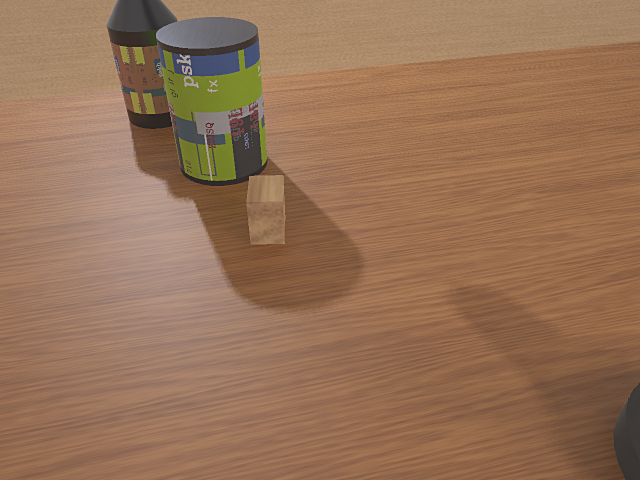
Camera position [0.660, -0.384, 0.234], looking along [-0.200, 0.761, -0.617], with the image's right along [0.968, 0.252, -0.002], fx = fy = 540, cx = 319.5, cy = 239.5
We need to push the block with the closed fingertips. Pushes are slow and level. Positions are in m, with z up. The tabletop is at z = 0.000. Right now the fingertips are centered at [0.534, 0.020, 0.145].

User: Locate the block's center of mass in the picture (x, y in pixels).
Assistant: [267, 209]
